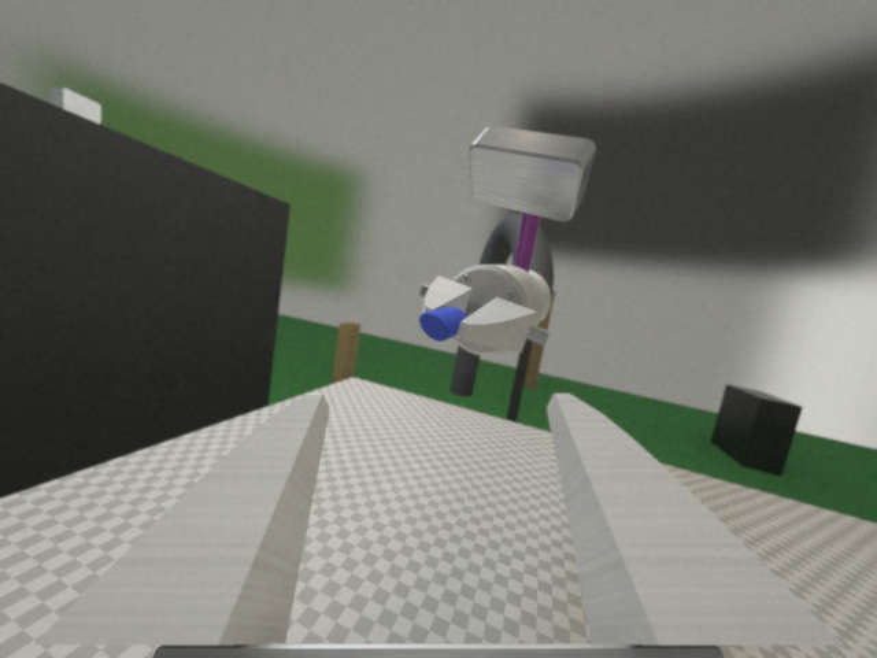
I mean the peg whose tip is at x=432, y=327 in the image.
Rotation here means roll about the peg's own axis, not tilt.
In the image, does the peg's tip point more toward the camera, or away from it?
toward
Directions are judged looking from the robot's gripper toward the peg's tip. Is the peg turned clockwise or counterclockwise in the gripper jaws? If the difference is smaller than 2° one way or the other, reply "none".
counterclockwise
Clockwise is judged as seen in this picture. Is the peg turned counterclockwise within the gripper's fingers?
no
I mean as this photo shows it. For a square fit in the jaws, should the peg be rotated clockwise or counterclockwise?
counterclockwise
